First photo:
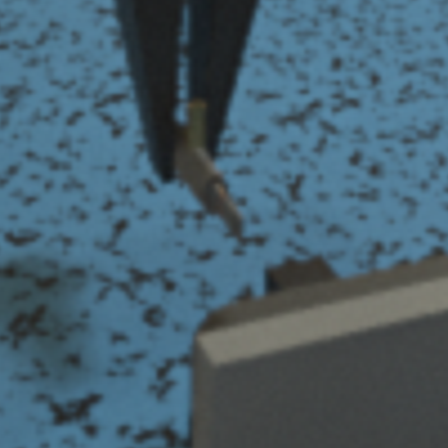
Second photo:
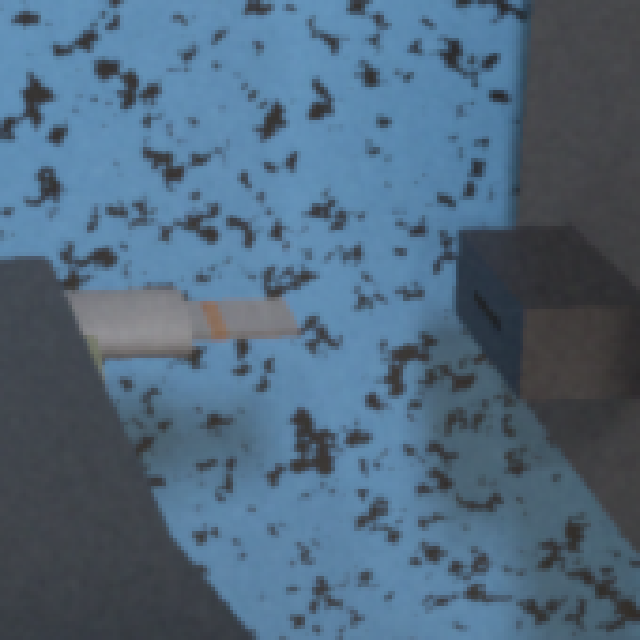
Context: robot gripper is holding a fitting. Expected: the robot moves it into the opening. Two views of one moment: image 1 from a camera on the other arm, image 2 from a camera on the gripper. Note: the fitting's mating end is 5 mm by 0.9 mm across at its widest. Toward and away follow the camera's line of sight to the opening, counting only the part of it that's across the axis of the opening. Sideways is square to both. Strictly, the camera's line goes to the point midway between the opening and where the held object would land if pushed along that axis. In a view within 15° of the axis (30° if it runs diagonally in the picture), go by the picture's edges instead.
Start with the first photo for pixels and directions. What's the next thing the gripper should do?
It's lined up and straight, so guide it straight in.
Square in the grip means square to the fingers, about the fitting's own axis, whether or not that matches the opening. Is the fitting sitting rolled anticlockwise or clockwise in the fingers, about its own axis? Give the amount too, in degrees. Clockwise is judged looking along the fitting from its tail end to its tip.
Can't tell exactly from this view: somewhere between 27.0° clockwise and 6.0° anticlockwise. A closer look or another angle would help.
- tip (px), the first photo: (241, 229)
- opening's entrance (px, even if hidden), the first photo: (290, 297)
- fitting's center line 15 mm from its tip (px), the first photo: (205, 182)
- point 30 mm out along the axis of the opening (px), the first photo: (214, 194)
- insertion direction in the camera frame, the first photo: [0.36, 0.67, -0.64]
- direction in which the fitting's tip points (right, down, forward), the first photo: [0.36, 0.67, -0.64]
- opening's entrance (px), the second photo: (486, 310)
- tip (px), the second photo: (292, 317)
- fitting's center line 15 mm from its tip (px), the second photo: (139, 322)
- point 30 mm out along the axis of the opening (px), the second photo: (179, 321)
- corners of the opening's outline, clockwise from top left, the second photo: (474, 289), (500, 321), (499, 332), (473, 299)
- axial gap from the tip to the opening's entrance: 1.9 cm
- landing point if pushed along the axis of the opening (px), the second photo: (486, 310)
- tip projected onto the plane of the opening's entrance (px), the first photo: (290, 297)
